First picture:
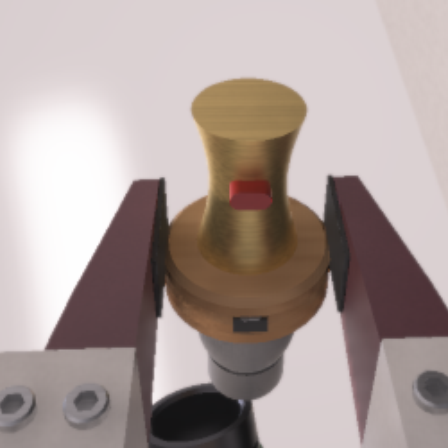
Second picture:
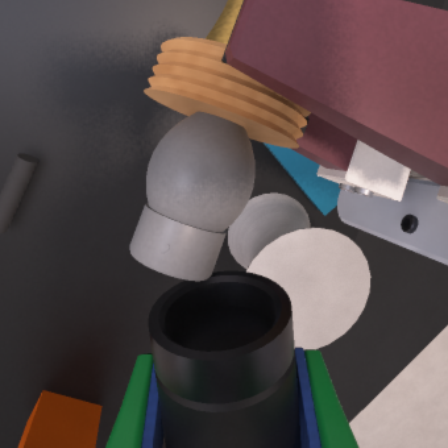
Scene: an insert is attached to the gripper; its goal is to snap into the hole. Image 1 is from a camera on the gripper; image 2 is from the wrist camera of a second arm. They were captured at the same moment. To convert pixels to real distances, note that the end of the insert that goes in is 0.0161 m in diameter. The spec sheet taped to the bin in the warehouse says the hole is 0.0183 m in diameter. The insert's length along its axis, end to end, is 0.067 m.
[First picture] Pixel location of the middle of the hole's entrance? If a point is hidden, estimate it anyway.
[196, 412]
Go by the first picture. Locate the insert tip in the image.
[245, 368]
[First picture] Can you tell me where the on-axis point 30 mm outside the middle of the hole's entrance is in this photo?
[169, 272]
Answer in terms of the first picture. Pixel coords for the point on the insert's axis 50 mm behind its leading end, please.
[248, 188]
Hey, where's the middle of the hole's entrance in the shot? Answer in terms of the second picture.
[220, 307]
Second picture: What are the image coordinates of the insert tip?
[169, 262]
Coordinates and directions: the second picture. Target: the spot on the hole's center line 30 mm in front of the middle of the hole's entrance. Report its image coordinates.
[201, 126]
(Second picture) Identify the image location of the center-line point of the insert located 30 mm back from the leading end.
[224, 112]
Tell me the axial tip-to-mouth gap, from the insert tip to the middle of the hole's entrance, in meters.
0.0038 m
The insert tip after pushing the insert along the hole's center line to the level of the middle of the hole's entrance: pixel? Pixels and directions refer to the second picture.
[172, 281]
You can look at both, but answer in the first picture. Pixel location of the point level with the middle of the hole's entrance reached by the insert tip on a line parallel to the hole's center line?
[248, 385]
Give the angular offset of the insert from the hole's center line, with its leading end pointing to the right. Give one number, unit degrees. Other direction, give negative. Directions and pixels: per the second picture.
-27
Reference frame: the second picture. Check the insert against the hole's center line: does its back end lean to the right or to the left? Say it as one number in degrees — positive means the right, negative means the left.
27
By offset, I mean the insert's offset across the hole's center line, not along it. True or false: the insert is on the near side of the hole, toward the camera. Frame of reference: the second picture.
False
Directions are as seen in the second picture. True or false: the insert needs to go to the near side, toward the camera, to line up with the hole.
True
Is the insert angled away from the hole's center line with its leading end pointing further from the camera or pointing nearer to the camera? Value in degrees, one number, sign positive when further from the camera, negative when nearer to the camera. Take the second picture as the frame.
-11
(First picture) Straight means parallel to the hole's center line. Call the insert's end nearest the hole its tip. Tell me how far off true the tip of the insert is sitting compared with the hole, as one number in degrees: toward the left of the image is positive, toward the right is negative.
6°
